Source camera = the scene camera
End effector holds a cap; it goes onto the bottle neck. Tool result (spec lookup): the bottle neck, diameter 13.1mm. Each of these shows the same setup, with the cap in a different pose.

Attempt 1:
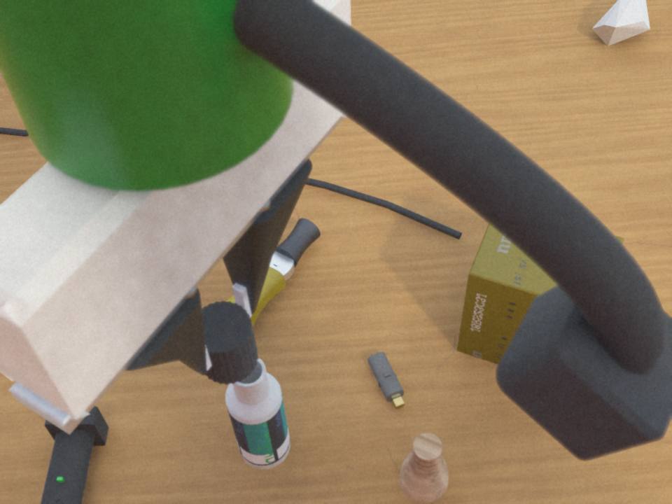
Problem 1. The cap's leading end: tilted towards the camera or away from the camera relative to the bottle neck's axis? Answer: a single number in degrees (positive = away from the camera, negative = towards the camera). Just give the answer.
0
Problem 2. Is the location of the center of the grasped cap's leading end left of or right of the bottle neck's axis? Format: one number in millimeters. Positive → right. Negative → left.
-5
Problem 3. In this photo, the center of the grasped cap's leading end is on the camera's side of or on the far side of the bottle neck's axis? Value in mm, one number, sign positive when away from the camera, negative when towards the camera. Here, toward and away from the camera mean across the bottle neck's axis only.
-5
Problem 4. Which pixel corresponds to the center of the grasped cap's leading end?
[229, 358]
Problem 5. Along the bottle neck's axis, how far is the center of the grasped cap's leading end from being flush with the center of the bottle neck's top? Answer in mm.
19 mm

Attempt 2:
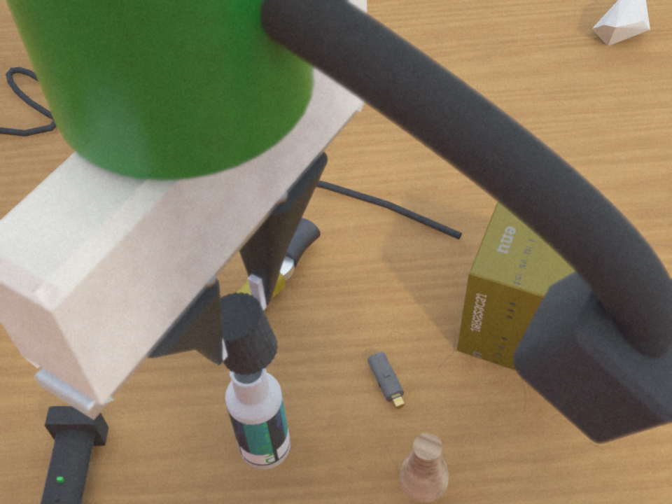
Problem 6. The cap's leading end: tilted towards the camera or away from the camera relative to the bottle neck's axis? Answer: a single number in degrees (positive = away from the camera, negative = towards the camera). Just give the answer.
-6
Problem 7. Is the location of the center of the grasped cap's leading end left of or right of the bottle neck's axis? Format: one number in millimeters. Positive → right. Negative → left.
2
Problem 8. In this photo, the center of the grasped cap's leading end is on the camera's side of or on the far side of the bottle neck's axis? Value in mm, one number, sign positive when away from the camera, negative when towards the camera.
-2
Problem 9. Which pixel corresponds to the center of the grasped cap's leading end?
[250, 350]
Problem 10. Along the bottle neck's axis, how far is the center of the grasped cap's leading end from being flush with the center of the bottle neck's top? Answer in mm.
17 mm

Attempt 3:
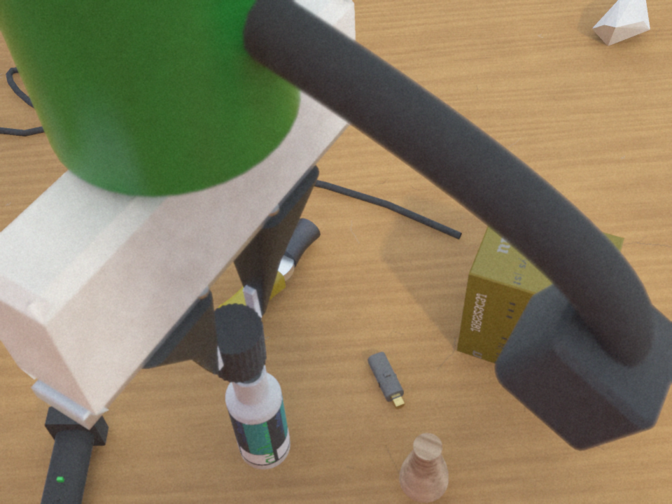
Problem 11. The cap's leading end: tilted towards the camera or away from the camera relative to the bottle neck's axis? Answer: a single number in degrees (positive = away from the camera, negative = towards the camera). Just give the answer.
2
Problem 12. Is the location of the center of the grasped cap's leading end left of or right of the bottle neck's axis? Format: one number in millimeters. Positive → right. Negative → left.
-2
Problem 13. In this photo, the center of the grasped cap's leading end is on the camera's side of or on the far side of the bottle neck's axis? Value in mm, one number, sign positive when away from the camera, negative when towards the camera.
0
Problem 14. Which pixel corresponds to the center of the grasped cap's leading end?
[238, 357]
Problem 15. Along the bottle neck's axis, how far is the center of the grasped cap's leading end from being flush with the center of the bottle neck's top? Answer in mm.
11 mm
